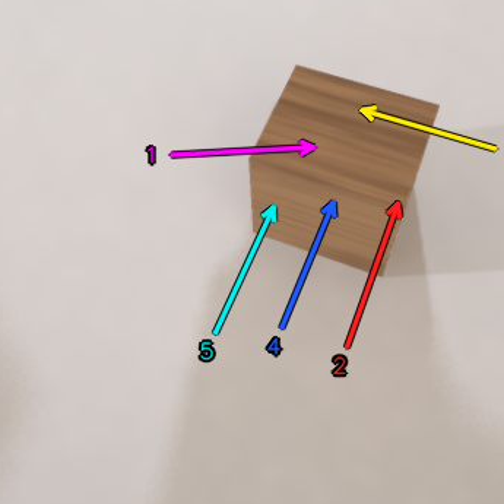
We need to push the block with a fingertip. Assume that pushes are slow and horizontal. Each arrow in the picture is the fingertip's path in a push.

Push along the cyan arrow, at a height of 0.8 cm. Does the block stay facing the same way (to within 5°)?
No.
